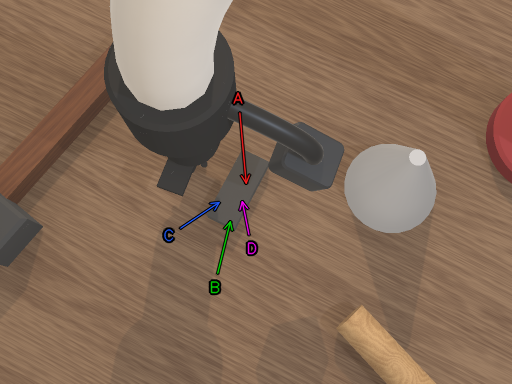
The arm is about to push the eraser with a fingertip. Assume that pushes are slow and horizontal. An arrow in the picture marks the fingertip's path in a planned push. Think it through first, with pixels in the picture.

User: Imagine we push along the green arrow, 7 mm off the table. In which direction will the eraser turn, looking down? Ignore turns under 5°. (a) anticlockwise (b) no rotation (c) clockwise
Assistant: Center of mass: (238, 189)
Path: (217, 273) to (230, 221)
The line of the push goes through the center of mass.
That leaves almost no lever to turn it.
Answer: b
